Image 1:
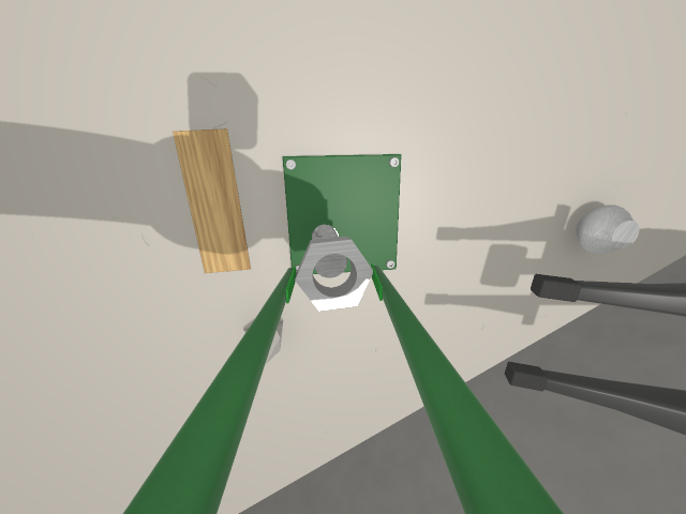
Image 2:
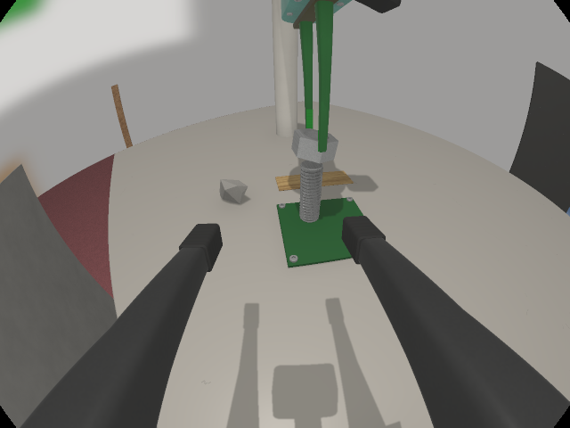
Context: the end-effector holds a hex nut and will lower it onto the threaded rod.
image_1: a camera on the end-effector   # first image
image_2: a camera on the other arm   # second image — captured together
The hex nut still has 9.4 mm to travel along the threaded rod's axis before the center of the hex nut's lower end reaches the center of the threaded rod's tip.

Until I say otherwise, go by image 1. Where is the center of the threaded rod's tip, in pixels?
(330, 262)
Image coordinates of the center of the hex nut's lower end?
(331, 268)
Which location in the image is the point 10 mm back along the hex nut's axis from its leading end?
(333, 272)
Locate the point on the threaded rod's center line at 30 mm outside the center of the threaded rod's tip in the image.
(335, 284)
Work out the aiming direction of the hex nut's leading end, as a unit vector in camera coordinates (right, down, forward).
[-0.12, -0.15, 0.98]
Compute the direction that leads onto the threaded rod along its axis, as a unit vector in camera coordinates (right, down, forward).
[-0.11, -0.30, 0.95]
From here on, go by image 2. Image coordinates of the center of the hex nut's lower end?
(312, 154)
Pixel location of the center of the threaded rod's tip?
(311, 164)
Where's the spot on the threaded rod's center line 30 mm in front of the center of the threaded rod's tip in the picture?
(313, 130)
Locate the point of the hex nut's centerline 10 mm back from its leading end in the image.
(314, 143)
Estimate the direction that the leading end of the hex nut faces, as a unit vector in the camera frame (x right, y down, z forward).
[-0.13, 0.78, 0.62]
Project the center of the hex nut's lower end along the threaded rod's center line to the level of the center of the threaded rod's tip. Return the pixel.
(311, 164)
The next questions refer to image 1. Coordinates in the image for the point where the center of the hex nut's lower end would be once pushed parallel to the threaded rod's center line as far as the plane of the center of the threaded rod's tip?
(330, 262)
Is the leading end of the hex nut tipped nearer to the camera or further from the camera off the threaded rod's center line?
Further
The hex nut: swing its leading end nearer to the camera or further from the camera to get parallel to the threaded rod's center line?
Nearer
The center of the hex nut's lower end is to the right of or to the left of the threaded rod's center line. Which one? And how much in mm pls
0.0 mm
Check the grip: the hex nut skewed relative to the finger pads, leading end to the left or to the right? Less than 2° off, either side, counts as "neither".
Left
